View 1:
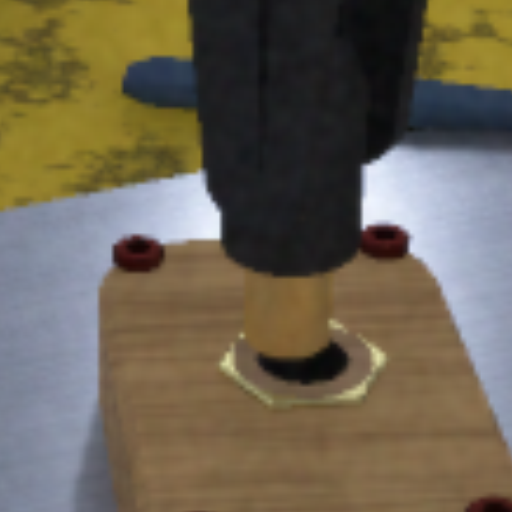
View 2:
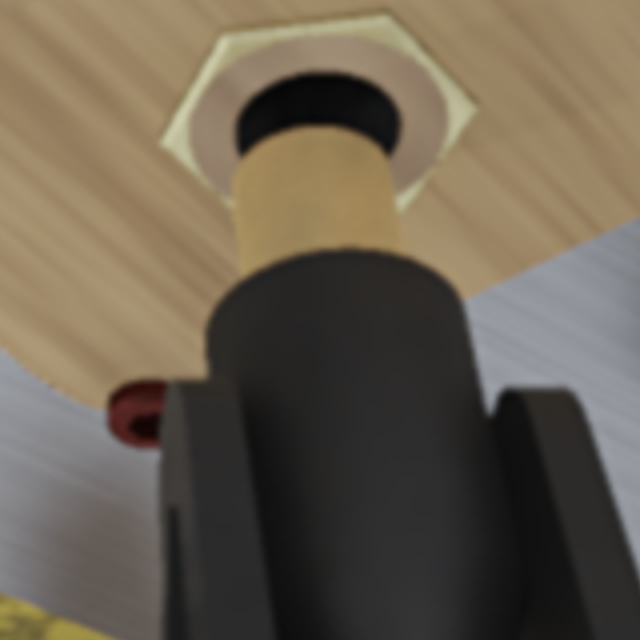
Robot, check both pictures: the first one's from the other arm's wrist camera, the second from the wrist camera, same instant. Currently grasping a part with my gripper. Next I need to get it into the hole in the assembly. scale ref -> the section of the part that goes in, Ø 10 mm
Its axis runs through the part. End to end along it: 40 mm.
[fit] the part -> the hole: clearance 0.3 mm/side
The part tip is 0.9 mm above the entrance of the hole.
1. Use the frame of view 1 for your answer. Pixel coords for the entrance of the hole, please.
x=302, y=358

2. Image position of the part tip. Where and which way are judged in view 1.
x=287, y=344

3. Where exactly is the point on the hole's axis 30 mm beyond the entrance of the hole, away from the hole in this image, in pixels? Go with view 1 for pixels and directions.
x=318, y=124

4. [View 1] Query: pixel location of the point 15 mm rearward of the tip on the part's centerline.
x=290, y=232

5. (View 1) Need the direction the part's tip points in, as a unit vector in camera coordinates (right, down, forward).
[0.05, 0.80, 0.59]

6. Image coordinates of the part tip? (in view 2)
x=308, y=167

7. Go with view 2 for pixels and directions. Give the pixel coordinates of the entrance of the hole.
x=317, y=130

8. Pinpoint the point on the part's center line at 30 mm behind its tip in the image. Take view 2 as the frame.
x=370, y=561

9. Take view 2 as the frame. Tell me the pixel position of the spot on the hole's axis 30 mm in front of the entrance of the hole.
x=363, y=518

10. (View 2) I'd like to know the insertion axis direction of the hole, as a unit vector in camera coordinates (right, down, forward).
[0.07, -0.68, 0.73]

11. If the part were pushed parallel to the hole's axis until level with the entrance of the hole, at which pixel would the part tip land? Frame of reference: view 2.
x=307, y=157

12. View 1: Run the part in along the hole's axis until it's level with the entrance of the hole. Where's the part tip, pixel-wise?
x=286, y=350

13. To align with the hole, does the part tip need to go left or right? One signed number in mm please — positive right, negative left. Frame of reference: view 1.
1.9

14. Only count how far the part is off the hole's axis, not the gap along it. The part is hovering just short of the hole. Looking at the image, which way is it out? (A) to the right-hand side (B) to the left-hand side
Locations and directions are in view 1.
B

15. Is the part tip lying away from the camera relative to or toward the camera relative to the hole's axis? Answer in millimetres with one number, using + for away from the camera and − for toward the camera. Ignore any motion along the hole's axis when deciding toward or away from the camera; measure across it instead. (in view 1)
1.5

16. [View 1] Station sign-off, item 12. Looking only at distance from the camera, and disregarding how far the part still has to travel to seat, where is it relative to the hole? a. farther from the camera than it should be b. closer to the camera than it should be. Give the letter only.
a
